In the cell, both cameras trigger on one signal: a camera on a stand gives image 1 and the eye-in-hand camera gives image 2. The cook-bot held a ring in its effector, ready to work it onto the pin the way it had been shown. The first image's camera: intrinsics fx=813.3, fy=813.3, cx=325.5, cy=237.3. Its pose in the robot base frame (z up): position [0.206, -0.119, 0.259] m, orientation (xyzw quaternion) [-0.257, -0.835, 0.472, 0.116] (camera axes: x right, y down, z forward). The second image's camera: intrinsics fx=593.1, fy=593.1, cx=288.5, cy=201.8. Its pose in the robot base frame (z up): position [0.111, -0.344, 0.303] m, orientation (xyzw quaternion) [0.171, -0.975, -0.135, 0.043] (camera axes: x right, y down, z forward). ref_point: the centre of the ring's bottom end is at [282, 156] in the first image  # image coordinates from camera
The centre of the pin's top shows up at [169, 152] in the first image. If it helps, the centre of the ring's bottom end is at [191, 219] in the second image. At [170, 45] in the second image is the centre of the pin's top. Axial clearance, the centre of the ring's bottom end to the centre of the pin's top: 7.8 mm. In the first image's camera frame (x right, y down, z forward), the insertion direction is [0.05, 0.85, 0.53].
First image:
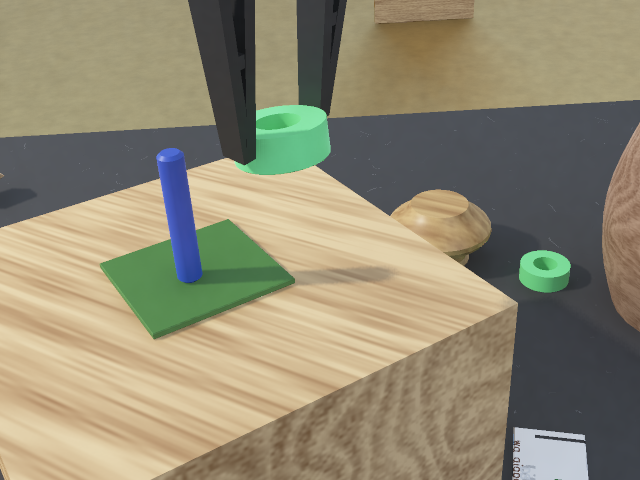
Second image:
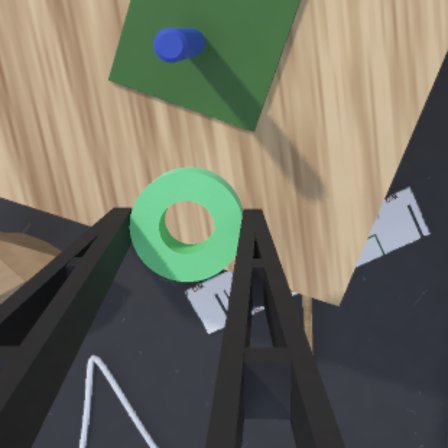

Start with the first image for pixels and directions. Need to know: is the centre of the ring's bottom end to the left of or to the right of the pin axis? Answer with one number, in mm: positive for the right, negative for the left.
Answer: +31.6
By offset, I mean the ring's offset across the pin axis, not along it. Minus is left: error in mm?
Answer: 31.6 mm
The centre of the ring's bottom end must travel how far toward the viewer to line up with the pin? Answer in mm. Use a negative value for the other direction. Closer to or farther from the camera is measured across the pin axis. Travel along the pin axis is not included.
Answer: -27.3
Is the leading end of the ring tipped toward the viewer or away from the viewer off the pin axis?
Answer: Toward
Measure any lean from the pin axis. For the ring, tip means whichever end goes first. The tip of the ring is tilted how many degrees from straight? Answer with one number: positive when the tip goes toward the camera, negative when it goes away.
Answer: +5.5°
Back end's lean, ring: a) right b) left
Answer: b
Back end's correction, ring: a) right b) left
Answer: a
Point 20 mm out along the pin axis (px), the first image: [159, 89]
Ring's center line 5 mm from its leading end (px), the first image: [280, 138]
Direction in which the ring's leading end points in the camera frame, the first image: [0.12, 0.88, 0.45]
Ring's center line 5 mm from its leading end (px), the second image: [188, 223]
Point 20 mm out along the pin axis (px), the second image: [155, 47]
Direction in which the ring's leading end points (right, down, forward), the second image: [-0.06, -0.17, 0.98]
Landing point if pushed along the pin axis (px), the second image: [194, 210]
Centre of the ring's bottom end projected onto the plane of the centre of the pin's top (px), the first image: [284, 181]
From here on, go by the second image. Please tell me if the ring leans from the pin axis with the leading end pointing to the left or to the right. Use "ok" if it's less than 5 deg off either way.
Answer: ok
